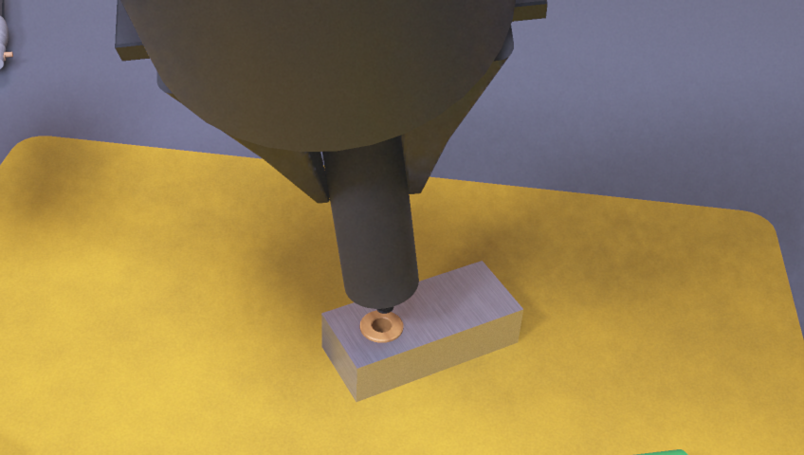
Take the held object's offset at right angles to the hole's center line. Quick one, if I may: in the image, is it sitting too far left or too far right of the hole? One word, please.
right
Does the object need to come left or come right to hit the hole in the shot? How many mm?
Left, 0.9 mm
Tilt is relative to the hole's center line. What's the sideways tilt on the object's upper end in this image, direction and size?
Left, 8°
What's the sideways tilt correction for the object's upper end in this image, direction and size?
Right, 8°
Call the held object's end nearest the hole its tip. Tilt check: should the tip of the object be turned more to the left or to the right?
left
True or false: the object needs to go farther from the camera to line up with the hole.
True
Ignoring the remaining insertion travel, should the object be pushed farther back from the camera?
Yes.
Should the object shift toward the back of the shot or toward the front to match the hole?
Toward the back
